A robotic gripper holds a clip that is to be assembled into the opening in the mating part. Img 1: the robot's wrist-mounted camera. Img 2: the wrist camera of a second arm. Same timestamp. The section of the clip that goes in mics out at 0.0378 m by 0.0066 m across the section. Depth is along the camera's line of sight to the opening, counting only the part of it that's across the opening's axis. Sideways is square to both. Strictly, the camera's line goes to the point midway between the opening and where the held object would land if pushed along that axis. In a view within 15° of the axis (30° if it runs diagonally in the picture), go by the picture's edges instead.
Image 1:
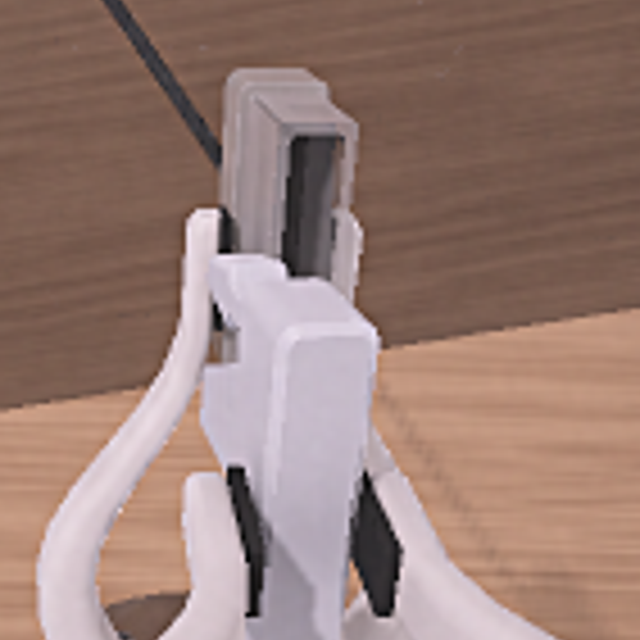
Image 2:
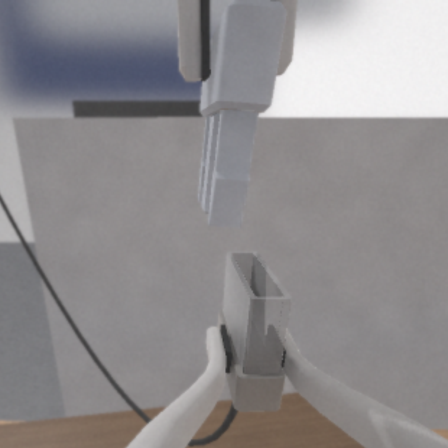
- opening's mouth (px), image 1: (304, 283)
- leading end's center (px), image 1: (227, 391)
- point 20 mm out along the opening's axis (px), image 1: (341, 337)
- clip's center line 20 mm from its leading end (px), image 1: (271, 465)
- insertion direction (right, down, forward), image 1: [-0.05, -0.47, 0.88]
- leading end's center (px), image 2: (216, 211)
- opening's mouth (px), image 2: (254, 271)
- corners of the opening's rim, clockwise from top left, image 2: (231, 252), (252, 252), (285, 296), (255, 297)
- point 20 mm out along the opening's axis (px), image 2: (262, 195)
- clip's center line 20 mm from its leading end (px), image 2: (227, 115)
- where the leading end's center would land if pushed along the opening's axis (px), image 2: (212, 281)
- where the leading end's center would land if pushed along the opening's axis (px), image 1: (206, 340)

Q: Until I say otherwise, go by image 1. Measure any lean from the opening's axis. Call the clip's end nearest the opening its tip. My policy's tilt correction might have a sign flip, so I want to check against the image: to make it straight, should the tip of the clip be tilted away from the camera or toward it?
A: The tip should be tilted away from the camera.

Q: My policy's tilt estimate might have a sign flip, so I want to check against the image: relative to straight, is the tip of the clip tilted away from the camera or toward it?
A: The tip is tilted toward the camera.

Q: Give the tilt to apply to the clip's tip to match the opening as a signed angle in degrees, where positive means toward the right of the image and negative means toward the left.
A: +4°

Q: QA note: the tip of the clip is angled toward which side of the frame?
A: Left

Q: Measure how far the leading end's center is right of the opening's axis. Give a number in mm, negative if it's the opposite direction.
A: -15

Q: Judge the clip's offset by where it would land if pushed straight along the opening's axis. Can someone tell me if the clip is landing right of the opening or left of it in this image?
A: It's landing left of it.
